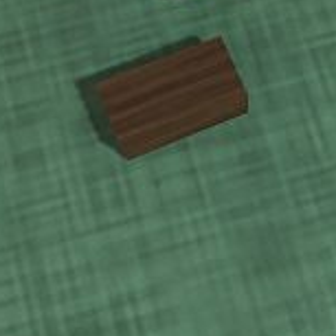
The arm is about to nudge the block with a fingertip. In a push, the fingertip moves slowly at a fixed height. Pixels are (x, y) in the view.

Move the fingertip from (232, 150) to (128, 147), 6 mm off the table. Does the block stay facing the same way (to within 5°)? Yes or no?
No
